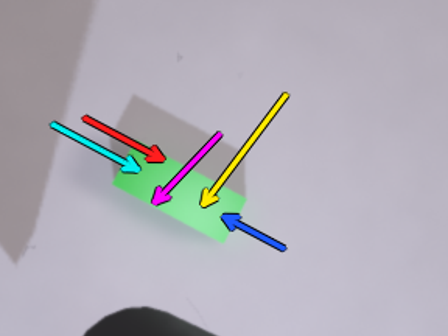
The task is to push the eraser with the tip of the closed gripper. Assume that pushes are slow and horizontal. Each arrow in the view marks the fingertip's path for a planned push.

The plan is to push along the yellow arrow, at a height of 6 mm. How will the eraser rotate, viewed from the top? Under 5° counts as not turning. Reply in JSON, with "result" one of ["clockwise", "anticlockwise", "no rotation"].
{"result": "clockwise"}
